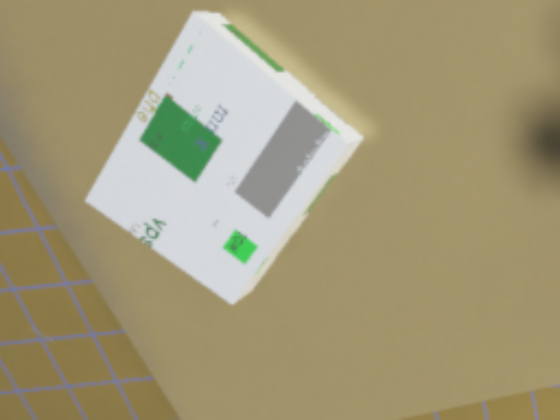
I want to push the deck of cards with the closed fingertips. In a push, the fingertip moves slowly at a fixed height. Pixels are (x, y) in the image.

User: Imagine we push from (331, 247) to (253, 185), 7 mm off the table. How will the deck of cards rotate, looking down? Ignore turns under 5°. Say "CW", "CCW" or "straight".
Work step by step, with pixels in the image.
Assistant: In the image, it goes mostly left.
The center of mass is at (226, 168).
The push's line passes through the center of mass.
Pushing left, through the center of mass, slides it with almost no turn.
Answer: straight
